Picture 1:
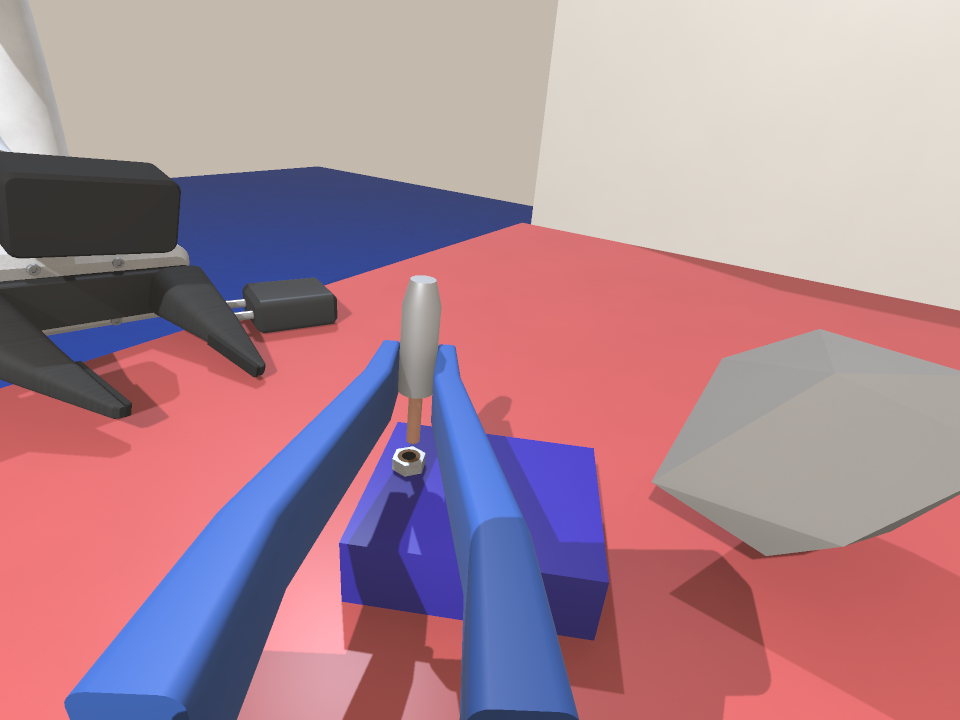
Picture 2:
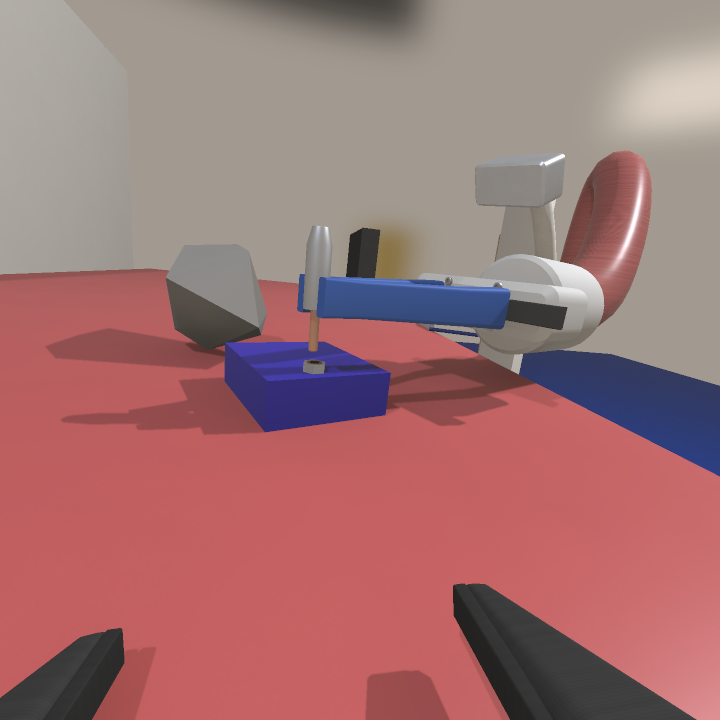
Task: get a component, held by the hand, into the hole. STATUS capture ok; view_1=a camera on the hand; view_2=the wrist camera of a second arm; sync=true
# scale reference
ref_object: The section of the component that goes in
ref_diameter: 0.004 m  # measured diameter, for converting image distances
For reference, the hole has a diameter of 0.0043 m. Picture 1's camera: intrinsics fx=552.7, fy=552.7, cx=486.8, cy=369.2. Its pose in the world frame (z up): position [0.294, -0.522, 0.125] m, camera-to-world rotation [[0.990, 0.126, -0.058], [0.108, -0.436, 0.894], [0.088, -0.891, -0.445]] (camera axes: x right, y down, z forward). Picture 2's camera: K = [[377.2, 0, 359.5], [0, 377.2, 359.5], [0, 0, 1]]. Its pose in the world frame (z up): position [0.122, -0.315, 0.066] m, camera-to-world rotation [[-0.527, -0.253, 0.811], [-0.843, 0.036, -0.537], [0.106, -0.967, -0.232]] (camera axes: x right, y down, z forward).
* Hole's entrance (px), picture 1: [409, 455]
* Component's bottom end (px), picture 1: [412, 441]
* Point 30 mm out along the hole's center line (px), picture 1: [411, 367]
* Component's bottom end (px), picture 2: [312, 351]
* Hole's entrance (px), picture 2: [314, 362]
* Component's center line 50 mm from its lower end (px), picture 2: [320, 229]
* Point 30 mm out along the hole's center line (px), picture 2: [320, 292]
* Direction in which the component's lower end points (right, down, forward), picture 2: [-0.09, 0.97, 0.21]
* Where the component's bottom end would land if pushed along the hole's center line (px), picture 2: [311, 361]
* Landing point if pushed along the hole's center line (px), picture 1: [412, 454]
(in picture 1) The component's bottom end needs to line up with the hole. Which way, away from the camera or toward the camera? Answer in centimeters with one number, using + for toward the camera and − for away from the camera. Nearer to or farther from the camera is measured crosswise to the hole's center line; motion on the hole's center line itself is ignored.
0.07
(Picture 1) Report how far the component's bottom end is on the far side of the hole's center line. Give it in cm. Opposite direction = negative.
0.07
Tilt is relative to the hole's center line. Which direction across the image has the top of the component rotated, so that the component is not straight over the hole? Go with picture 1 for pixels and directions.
Right
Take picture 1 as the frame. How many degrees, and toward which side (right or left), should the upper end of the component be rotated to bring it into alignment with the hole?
1.6° to the left
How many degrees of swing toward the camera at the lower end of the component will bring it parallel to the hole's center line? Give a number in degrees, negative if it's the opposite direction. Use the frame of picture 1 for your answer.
0.2
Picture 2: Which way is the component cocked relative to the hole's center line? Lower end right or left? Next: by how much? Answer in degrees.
Right, 0.8°
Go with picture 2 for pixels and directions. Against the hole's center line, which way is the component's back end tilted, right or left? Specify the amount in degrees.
Left, 0.8°
